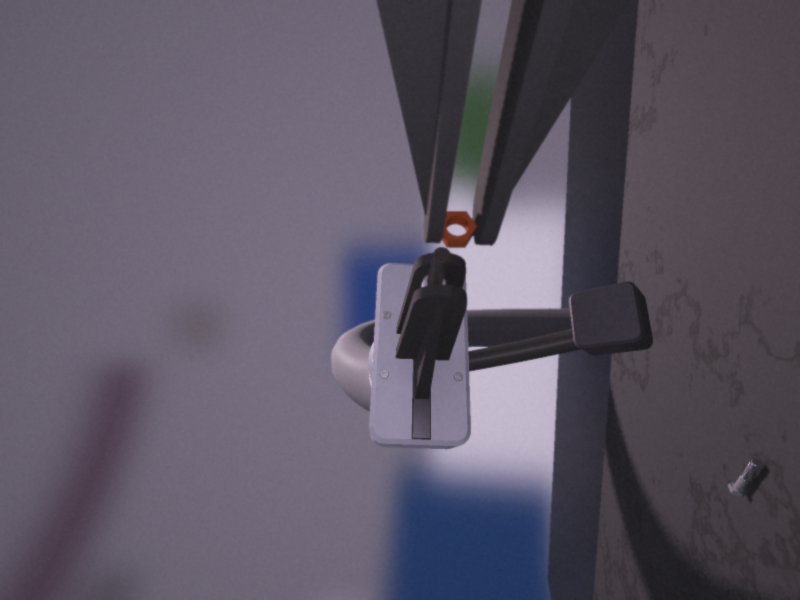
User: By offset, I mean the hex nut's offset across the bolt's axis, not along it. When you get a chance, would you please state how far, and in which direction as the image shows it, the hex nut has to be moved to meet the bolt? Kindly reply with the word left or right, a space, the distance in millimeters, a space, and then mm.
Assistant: left 2.3 mm

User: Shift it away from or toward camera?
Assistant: Toward

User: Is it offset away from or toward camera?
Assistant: Away

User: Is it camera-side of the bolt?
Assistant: No.
